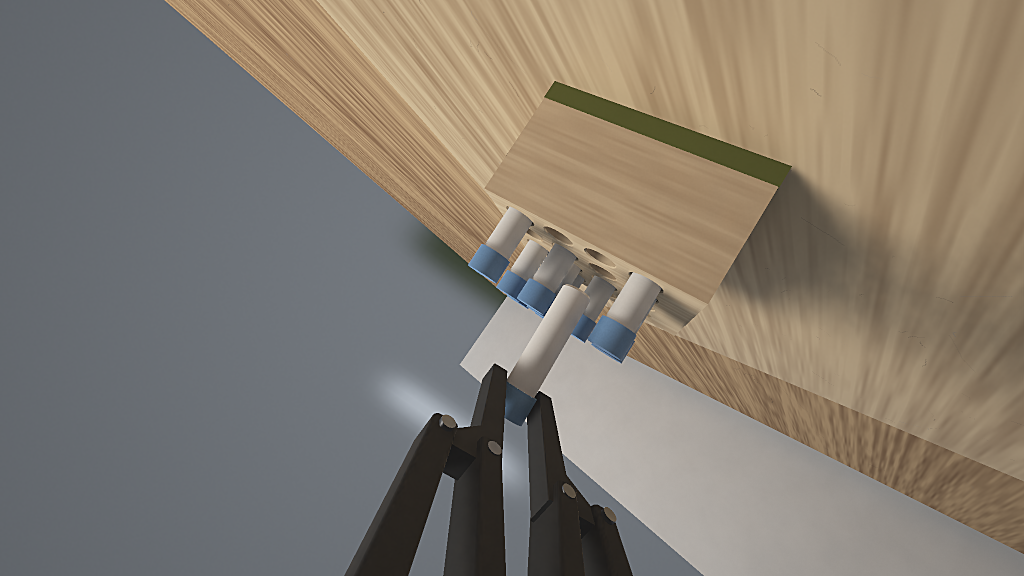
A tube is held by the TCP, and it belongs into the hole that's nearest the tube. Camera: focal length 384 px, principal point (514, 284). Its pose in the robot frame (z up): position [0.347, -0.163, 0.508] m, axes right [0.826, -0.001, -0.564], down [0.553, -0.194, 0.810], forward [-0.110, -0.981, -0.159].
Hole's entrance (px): (600, 258)
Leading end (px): (577, 291)
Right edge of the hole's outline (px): (614, 267)
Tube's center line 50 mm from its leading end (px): (516, 394)
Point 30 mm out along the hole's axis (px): (563, 316)
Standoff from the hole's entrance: 18 mm
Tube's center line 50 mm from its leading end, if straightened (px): (514, 391)
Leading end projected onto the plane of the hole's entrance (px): (599, 256)
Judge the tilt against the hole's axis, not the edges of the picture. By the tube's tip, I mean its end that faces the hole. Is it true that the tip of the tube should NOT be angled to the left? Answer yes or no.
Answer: yes
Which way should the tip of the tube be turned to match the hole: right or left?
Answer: Right
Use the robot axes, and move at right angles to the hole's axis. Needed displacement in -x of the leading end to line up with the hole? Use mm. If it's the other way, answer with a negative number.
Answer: -1
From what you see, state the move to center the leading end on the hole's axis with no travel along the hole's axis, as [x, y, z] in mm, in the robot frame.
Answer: [0.6, -1.8, -0.2]
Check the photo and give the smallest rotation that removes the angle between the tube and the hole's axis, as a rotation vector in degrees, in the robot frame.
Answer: [6, -1, 0]
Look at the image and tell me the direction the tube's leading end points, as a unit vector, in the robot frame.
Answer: [-0.05, -0.01, -1.00]
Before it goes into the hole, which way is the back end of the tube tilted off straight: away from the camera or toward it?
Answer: The back end is tilted 5.8° toward the camera.
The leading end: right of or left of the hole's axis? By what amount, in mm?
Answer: Left, 1 mm
